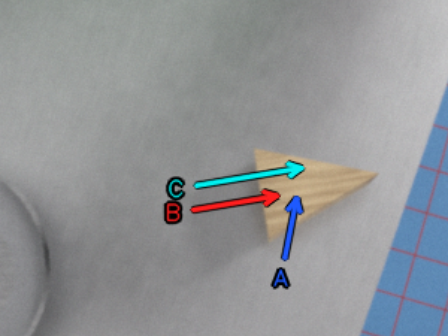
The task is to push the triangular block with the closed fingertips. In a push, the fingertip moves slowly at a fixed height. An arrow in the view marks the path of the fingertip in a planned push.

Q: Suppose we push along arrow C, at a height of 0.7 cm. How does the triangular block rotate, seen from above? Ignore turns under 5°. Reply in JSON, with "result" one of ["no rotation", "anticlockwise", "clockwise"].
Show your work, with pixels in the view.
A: The push goes from (196, 185) to (301, 168).
In the view, it goes mostly right.
The center of mass is at (299, 191).
The push's line passes above the center of mass.
Pushing right, above the center of mass, turns it clockwise.
Answer: {"result": "clockwise"}
